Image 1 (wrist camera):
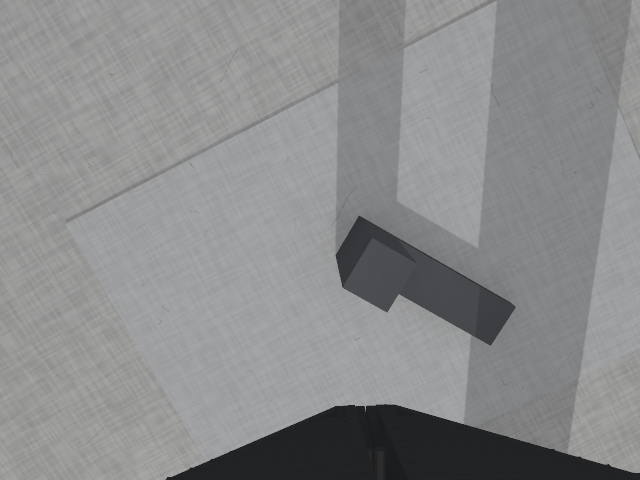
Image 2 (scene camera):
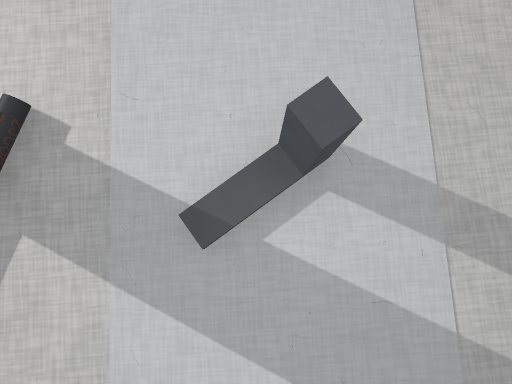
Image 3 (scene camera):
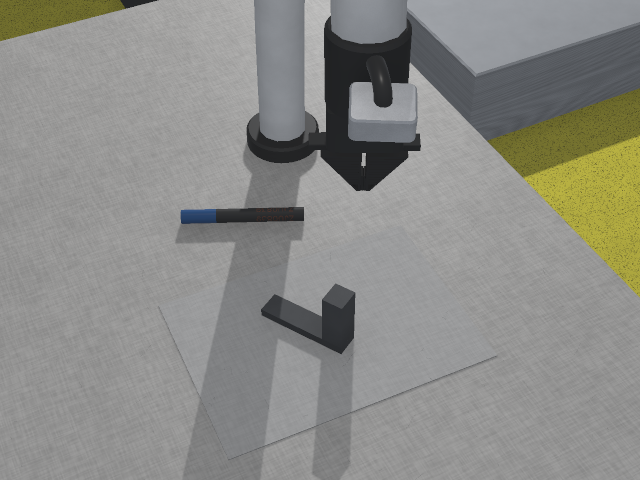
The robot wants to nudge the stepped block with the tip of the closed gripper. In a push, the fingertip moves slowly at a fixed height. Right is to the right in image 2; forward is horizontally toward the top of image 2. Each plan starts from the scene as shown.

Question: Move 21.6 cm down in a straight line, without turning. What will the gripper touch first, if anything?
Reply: The stepped block

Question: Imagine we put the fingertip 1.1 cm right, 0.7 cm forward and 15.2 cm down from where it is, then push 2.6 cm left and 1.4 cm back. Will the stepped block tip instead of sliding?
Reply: No.

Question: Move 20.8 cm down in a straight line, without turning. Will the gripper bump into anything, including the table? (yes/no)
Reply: yes
